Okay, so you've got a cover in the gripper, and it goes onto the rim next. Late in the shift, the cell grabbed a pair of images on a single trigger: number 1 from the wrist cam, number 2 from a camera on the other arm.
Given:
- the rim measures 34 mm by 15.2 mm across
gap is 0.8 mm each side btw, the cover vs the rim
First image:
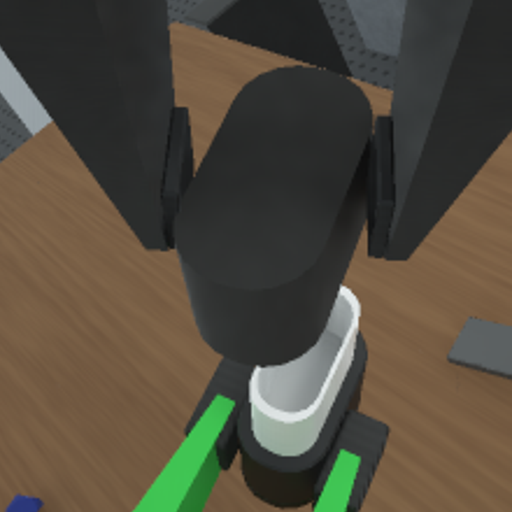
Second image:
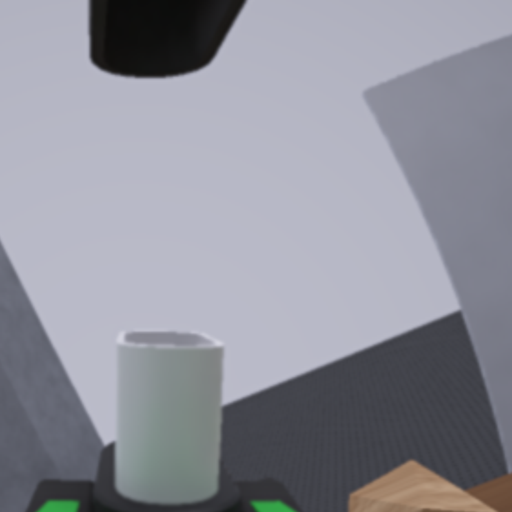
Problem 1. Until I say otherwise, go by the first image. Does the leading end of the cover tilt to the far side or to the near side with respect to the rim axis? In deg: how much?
near side, 1°
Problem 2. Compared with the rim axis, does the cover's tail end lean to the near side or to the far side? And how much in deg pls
far side, 1°
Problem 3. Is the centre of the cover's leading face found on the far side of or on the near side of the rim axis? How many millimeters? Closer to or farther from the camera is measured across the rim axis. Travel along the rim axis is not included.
near side, 6 mm
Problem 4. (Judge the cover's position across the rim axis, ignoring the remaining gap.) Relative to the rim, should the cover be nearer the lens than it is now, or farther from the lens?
Farther
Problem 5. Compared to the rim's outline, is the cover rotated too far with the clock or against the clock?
against
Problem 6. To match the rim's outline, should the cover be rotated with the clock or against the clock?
with
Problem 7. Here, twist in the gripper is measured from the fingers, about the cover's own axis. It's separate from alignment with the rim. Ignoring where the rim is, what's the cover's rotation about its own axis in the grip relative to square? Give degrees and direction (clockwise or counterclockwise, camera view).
18° clockwise
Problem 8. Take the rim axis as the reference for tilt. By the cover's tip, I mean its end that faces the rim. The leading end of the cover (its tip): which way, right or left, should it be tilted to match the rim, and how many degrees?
Left, 2°
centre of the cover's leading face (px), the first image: [283, 256]
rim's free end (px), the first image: [306, 347]
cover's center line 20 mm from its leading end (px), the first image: [278, 184]
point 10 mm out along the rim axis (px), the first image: [307, 326]
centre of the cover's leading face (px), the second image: [160, 30]
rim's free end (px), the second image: [165, 337]
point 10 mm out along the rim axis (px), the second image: [167, 274]
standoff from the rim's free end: 48 mm
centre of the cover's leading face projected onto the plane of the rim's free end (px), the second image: [157, 341]
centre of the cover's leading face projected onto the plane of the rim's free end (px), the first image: [283, 375]
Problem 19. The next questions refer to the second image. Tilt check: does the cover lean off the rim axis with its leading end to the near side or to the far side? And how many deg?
0°
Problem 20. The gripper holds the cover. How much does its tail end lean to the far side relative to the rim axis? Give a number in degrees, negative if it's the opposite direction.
0
